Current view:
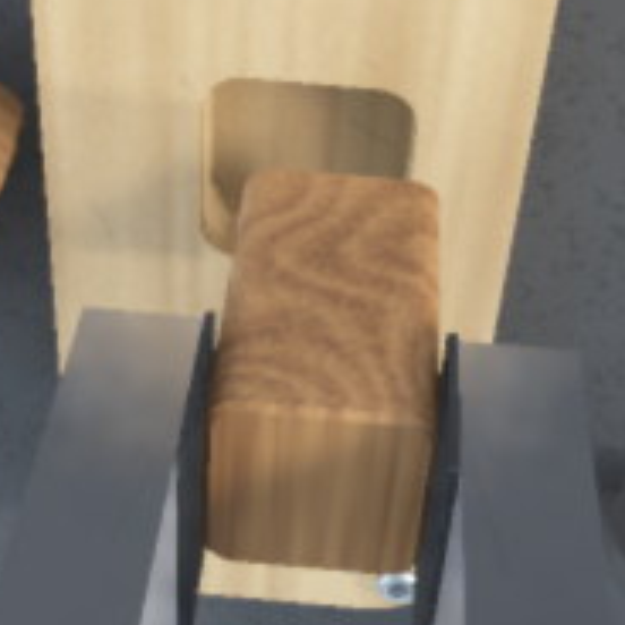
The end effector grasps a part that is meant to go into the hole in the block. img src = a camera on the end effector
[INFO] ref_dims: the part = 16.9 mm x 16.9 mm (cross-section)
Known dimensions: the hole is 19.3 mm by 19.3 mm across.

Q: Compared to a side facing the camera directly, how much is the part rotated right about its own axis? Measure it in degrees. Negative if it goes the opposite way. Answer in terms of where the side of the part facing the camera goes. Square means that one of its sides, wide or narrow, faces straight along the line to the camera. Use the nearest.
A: 0
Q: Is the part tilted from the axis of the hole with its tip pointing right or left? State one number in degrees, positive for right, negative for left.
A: 0
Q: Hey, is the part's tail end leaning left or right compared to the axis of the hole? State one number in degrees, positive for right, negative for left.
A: 0
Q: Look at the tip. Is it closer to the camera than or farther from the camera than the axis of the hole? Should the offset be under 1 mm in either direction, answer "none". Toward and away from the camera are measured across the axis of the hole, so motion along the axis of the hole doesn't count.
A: farther
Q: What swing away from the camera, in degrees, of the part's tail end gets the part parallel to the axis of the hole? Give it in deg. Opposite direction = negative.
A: 0
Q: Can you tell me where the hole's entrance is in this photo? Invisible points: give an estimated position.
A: (305, 177)
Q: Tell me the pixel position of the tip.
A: (337, 252)
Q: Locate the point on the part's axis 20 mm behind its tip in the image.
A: (323, 402)
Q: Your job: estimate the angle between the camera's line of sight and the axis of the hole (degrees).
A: 33
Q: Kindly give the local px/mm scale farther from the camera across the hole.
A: 9.3
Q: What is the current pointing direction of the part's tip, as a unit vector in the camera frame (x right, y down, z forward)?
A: [0.07, -0.70, 0.71]
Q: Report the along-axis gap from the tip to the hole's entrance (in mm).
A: 8
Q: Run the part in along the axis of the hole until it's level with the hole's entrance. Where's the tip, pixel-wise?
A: (341, 199)
